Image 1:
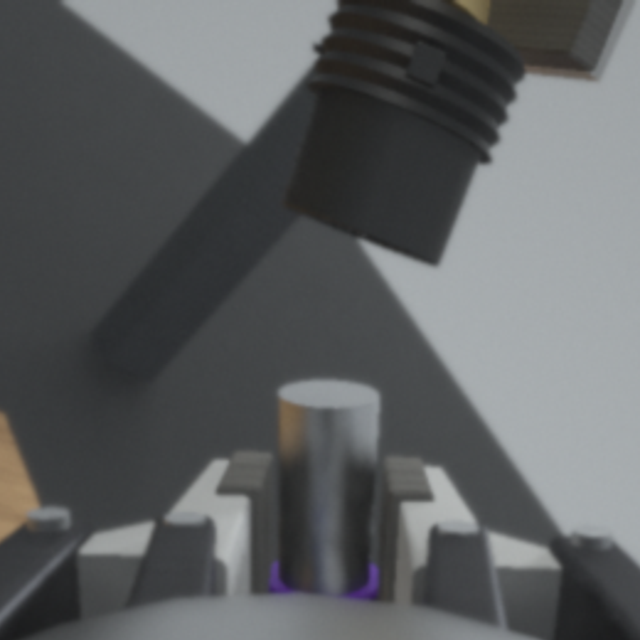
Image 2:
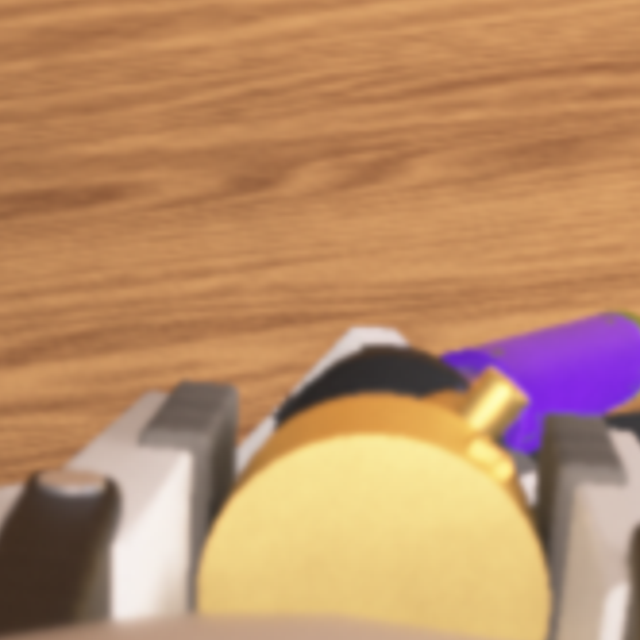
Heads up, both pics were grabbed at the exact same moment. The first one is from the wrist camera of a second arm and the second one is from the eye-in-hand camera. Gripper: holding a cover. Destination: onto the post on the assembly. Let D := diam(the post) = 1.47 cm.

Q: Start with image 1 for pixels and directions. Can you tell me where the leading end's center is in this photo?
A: [360, 236]
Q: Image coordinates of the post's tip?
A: [329, 393]
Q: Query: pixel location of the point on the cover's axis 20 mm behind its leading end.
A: [412, 90]
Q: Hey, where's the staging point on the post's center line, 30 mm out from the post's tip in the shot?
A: [334, 169]
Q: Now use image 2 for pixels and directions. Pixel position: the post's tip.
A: [395, 440]
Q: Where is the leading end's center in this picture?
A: [391, 443]
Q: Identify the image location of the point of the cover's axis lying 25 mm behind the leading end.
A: [385, 502]
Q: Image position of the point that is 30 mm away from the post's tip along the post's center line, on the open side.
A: [304, 475]
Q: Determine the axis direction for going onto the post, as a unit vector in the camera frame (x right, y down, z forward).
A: [0.32, -0.25, 0.91]
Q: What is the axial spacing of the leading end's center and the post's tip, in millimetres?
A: 21
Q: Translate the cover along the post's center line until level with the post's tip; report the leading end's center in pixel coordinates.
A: [447, 422]
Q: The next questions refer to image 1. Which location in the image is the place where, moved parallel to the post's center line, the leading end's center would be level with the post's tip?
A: [354, 381]
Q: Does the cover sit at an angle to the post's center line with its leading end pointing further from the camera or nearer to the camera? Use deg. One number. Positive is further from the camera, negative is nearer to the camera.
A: -9
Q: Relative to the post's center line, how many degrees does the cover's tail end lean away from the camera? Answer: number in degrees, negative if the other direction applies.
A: 9
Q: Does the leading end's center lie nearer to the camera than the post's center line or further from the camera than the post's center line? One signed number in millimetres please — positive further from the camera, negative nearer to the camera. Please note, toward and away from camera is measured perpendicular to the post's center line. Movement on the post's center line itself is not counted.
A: 7
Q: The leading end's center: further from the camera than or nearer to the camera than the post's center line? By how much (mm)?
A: 7 mm further
